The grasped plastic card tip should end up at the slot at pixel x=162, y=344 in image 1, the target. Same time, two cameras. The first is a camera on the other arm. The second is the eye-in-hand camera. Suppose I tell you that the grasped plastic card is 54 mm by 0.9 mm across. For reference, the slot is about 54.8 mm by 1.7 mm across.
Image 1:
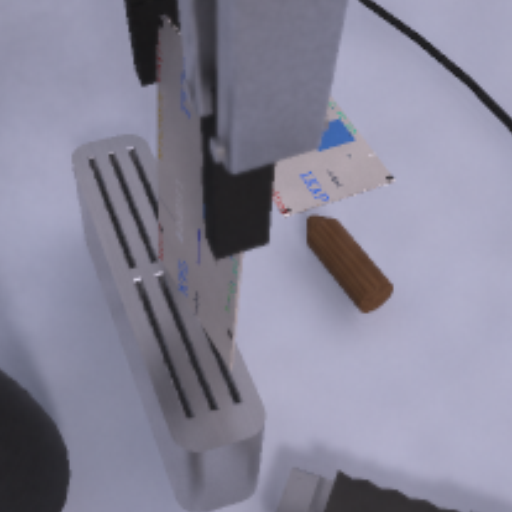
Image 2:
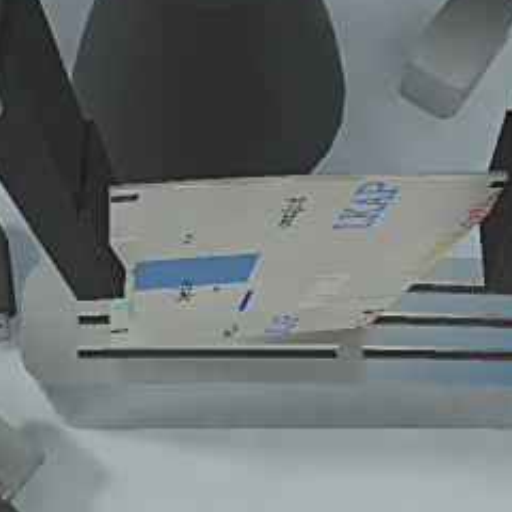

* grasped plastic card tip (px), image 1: [193, 309]
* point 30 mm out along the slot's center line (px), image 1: [157, 284]
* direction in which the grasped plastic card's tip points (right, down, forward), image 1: [-0.04, 0.64, 0.76]
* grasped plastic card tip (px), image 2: [240, 334]
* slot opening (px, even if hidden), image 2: [207, 283]
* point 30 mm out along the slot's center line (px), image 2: [206, 226]
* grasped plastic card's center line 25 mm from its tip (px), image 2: [257, 303]
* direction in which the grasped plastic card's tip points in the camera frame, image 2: [-0.20, 0.06, 0.98]
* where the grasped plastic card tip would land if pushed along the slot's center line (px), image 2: [240, 340]
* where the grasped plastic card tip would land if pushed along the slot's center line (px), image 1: [193, 316]

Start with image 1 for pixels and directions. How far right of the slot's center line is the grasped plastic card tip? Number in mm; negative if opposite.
10.4

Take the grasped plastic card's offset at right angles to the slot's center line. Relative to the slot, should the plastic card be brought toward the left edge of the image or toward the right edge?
It should be brought toward the left edge.

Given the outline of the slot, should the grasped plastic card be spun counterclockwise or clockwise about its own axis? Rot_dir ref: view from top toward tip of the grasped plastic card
clockwise

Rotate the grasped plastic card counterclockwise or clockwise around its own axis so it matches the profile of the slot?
clockwise

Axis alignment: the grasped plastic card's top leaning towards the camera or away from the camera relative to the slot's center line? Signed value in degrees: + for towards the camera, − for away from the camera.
-7

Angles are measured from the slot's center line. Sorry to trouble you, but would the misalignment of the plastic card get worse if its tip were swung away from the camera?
No

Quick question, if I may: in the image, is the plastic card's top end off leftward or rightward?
It is off 3° rightward.

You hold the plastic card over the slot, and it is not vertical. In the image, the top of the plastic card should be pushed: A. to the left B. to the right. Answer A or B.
A

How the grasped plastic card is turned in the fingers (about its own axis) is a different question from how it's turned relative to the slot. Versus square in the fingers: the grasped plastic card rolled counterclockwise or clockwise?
counterclockwise

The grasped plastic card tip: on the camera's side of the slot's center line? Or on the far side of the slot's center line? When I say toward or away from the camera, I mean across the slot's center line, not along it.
far side

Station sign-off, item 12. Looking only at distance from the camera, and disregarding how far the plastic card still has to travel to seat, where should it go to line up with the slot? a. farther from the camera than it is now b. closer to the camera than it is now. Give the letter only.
b

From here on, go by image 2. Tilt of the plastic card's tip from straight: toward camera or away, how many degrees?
Away, 4°

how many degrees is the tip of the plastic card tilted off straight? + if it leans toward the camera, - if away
-4°

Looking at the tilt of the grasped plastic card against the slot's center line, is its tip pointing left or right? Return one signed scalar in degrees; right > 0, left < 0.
-6

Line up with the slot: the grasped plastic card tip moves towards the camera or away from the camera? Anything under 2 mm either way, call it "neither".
away

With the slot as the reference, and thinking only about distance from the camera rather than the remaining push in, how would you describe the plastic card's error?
Closer to the camera than the target
